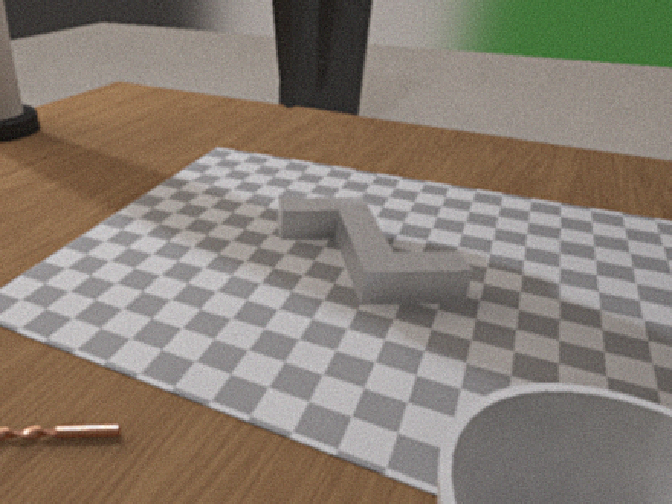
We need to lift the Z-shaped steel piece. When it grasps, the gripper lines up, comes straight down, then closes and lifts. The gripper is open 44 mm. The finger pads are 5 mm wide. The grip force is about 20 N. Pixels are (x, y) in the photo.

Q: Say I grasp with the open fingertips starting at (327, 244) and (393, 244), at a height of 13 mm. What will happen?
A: It's held firmly, and lifts cleanly.
